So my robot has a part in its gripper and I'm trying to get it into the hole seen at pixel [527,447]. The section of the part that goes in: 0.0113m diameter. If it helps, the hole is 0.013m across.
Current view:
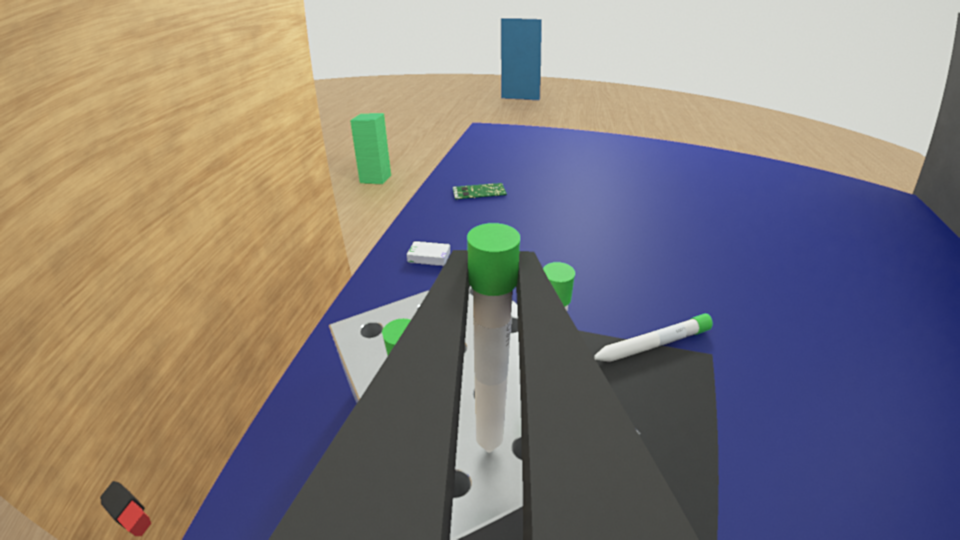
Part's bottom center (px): (489, 449)
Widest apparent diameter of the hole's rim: 30 px
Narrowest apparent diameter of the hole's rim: 25 px
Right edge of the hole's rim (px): (542, 448)
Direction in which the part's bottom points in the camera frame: [0.00, 0.80, 0.60]
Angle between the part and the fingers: 90°
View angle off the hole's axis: 31°
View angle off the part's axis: 30°
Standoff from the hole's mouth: 1 mm
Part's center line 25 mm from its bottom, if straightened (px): (489, 417)
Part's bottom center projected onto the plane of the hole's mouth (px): (489, 450)
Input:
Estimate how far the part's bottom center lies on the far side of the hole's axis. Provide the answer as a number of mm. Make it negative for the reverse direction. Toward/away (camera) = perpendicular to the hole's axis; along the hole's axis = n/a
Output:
-3
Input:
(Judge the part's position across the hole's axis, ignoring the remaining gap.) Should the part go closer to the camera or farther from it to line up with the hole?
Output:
Farther
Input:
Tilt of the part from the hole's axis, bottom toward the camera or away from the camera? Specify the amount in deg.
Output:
0°
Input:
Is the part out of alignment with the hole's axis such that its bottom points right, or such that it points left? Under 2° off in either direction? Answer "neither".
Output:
neither
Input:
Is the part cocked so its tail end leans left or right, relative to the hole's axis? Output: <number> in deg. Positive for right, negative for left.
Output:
+1
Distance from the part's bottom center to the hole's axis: 16 mm
